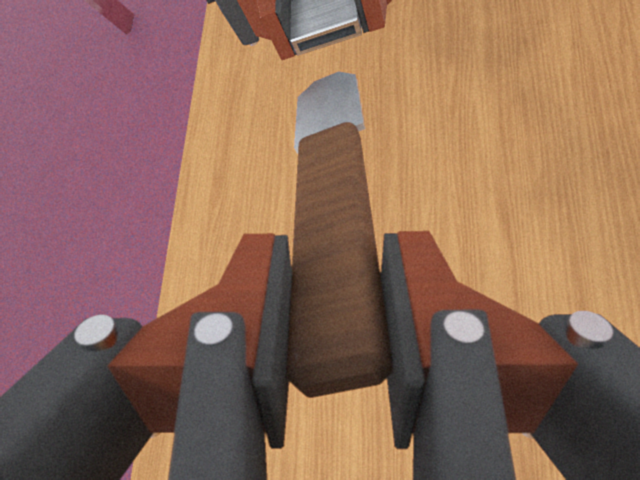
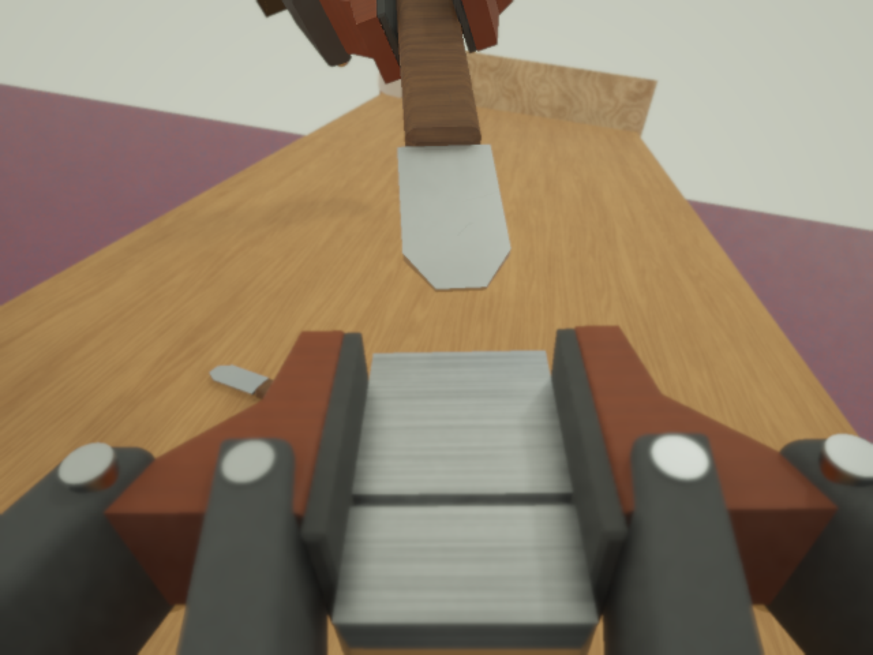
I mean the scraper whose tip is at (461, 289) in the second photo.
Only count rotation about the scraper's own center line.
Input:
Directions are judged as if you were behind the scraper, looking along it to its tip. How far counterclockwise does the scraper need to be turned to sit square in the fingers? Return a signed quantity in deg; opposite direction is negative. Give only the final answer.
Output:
-20
